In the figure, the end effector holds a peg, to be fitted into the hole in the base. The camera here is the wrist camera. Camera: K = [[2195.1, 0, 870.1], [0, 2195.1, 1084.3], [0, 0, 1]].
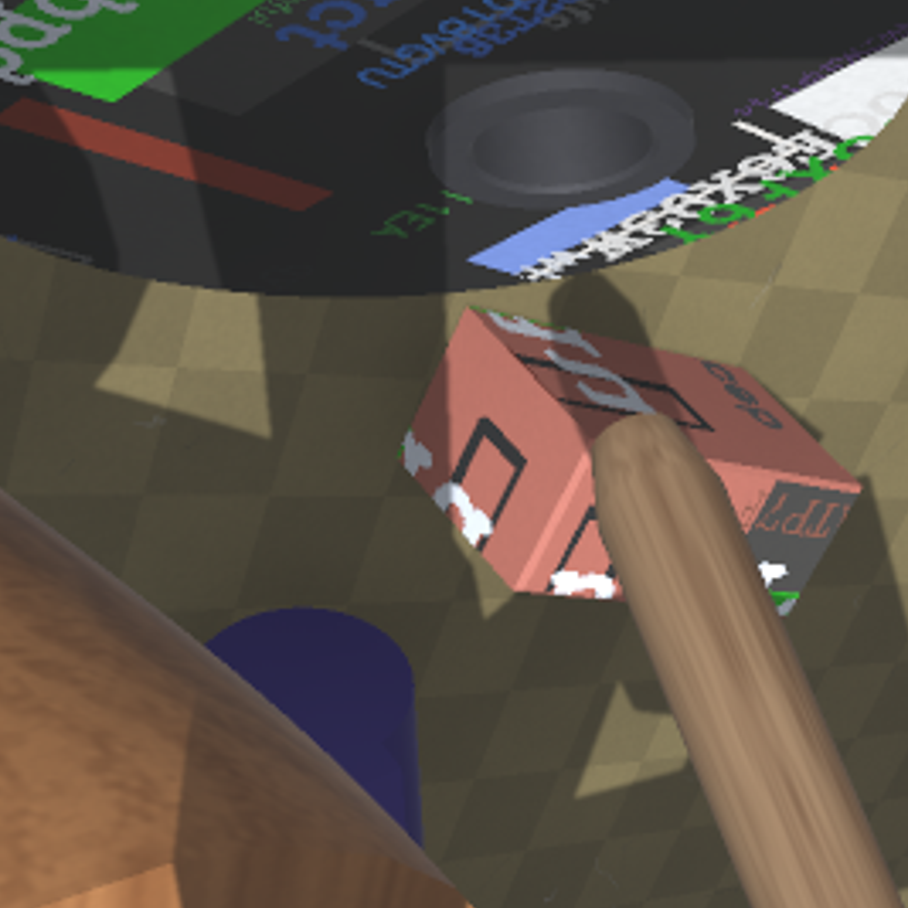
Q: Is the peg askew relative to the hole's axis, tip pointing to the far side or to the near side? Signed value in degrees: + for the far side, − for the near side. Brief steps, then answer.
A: If it were straight, the peg would be seen about 73° from end-on
It's seen about 57° from end-on
Its tail end leans 73 - 57 = 16° to the near side, so its tip points to the far side
=> 16
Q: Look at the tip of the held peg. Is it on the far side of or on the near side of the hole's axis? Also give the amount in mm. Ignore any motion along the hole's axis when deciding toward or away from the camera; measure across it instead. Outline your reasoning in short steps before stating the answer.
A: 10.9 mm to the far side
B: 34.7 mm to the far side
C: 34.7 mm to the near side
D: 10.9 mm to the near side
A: Tip at (633, 442), hole at (563, 152)
Gap along the axis ≈ 15.7 mm
Pushed straight in, it lands at (604, 218)
Its miss has a component of 69.5 px to the far side
Scale that way ≈ 6.4 px/mm
Offset = 69.5 / 6.4 = 10.9 mm
=> A
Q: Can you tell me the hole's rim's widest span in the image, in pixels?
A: 181 px
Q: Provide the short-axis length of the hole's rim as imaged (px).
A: 80 px
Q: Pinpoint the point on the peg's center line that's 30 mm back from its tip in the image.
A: (788, 814)
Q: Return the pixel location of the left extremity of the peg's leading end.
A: (590, 456)
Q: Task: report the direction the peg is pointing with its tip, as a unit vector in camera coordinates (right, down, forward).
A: [-0.37, -0.89, 0.26]
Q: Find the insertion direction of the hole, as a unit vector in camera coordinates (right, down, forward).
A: [-0.13, -0.99, 0.01]
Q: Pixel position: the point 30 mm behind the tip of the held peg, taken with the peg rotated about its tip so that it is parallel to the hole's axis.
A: (690, 871)
